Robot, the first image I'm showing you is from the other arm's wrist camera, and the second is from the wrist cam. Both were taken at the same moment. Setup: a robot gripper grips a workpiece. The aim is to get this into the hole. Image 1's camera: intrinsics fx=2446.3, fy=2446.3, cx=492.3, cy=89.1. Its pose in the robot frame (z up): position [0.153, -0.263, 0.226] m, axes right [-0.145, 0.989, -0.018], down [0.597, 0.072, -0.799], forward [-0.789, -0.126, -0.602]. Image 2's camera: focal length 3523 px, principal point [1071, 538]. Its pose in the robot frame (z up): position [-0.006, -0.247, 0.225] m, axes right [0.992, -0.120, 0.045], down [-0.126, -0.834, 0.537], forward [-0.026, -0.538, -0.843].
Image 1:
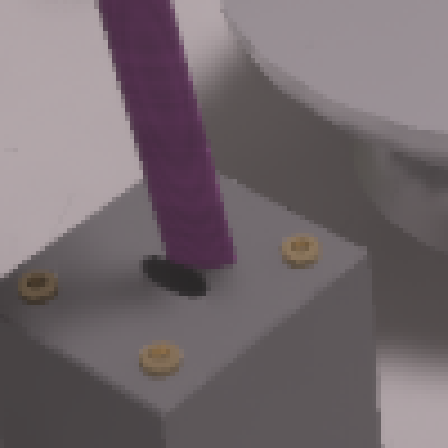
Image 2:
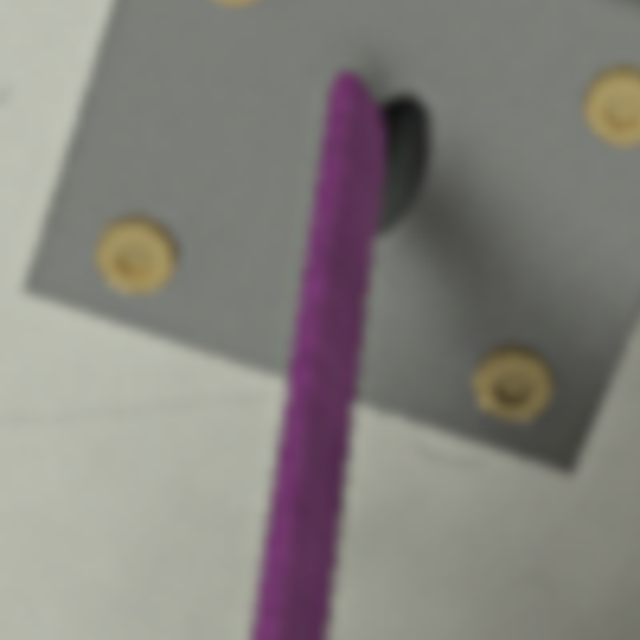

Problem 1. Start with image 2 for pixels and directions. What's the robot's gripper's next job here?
Tilt the workpiece's tail end 4° left and 4° towards the camera, pivoting on its leading end. Turn it 23° clockwise, as seen from its tail end. Move the workpiece 2.2 mm right and 2.6 mm away from the camera. Then guide it straight in.
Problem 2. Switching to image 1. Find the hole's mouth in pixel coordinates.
[174, 276]
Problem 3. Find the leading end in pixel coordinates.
[202, 261]
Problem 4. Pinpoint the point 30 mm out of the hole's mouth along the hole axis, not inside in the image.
[146, 62]
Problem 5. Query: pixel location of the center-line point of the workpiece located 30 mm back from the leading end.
[146, 50]
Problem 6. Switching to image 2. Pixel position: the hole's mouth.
[387, 167]
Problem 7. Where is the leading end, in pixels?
[356, 132]
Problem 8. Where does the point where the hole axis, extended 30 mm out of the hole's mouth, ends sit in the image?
[315, 438]
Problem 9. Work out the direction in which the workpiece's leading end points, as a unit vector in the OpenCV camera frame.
[-0.09, -0.61, 0.78]
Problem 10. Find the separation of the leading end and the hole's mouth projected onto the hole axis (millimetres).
2.0 mm
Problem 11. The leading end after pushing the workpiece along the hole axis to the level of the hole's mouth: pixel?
[360, 117]
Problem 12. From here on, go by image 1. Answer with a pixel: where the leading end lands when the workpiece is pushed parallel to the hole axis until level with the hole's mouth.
[204, 274]
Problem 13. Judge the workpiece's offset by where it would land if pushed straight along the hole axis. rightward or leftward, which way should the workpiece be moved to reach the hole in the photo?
leftward
